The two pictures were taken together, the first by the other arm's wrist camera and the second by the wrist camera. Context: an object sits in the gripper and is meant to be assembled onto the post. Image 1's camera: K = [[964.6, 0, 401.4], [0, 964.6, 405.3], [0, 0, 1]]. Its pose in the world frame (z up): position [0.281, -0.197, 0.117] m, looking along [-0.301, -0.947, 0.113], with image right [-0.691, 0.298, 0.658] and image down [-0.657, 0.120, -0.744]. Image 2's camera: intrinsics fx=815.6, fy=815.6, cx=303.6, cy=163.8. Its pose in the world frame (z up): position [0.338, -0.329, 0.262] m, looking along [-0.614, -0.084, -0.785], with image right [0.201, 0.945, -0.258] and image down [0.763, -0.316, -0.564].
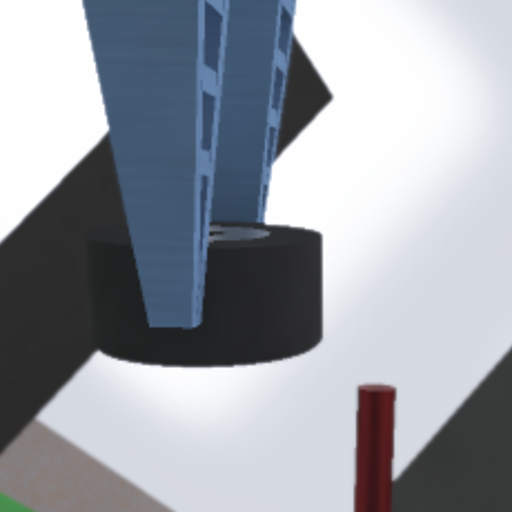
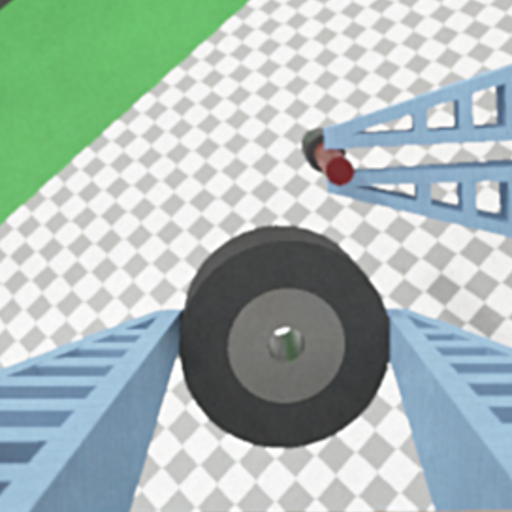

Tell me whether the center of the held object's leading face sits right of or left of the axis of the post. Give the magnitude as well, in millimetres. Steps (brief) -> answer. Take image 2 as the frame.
Leading end at (278, 317), post at (339, 171)
Gap along the axis ≈ 4.2 mm
Pushed straight on, it lands at (278, 312)
Its miss has a component of 61.2 px left
Scale that way ≈ 5.07 px/mm
Offset = 61.2 / 5.07 = 12.1 mm
So: left, 12.1 mm

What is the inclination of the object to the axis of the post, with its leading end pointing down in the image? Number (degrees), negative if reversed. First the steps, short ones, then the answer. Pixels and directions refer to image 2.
Leading end at (278, 317)
10 mm back along its center line: (283, 333)
If it were straight, that would be at (278, 332)
The difference has a component of 0.8 px down in the image
At about 5.42 px/mm, that's 0.8 / 5.42 = 0.1 mm
Its tail end leans asin(0.1 / 10) = 1° that way, so its leading end points up in the image
So: -1

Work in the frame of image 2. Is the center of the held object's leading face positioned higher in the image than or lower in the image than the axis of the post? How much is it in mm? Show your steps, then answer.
Leading end at (278, 317), post at (339, 171)
Gap along the axis ≈ 4.2 mm
Pushed straight on, it lands at (278, 312)
Its miss has a component of 140.7 px down in the image
Scale that way ≈ 5.02 px/mm
Offset = 140.7 / 5.02 = 28.0 mm
So: lower, 28.0 mm

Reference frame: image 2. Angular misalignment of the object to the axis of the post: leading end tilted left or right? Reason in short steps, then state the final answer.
Leading end at (278, 317)
10 mm back along its center line: (283, 333)
If it were straight, that would be at (278, 332)
The difference has a component of 4.8 px right
At about 5.52 px/mm, that's 4.8 / 5.52 = 0.9 mm
Its tail end leans asin(0.9 / 10) = 5° that way, so its leading end points left
So: left
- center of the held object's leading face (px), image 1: (209, 341)
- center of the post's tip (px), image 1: (376, 387)
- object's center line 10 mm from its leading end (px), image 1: (207, 280)
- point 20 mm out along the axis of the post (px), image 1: (381, 253)
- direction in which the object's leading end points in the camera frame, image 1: [-0.02, 0.96, 0.28]
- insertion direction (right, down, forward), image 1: [-0.04, 0.98, 0.20]
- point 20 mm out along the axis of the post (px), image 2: (348, 181)
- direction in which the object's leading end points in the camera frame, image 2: [-0.11, -0.09, 0.99]
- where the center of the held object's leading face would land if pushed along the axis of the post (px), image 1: (209, 366)
